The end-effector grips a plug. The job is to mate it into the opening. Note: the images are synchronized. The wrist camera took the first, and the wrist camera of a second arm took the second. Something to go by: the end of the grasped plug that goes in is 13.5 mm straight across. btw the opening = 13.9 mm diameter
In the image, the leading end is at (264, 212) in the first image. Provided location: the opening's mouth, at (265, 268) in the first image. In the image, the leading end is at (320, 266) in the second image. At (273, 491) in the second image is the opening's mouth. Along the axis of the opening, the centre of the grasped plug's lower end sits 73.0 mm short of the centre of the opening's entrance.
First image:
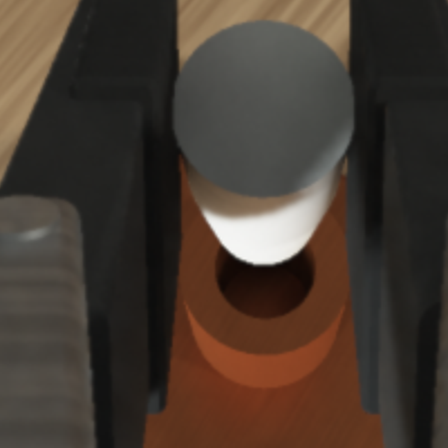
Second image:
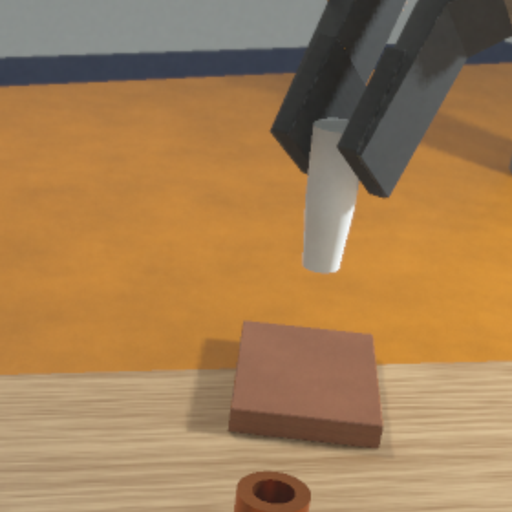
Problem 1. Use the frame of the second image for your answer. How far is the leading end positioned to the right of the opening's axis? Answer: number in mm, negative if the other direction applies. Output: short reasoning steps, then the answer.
Leading end at (320, 266), opening at (273, 491)
Gap along the axis ≈ 73.0 mm
Pushed straight in, it lands at (286, 483)
Its miss has a component of 11.4 px to the right
Scale that way ≈ 3.15 px/mm
Offset = 11.4 / 3.15 = 3.6 mm
So: +3.6

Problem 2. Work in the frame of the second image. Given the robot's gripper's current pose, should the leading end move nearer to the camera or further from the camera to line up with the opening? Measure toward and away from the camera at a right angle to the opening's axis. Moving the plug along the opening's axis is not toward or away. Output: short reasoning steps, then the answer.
Leading end at (320, 266), opening at (273, 491)
Gap along the axis ≈ 73.0 mm
Pushed straight in, it lands at (286, 483)
Its miss has a component of 9.6 px further from the camera
Scale that way ≈ 1.7 px/mm
Offset = 9.6 / 1.7 = 5.6 mm
So: Nearer

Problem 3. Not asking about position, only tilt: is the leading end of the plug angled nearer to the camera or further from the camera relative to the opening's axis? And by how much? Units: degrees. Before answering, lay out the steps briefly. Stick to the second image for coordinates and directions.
Leading end at (320, 266)
30 mm back along its center line: (336, 156)
If it were straight, that would be at (337, 156)
The difference has a component of 0.5 px nearer to the camera
At about 1.03 px/mm, that's 0.5 / 1.03 = 0.5 mm
Its tail end leans asin(0.5 / 30) = 1° that way, so its leading end points further from the camera
So: 1° further
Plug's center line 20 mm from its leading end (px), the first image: (263, 163)
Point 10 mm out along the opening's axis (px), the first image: (265, 255)
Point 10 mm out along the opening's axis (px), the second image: (277, 464)
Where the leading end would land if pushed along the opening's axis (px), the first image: (264, 317)
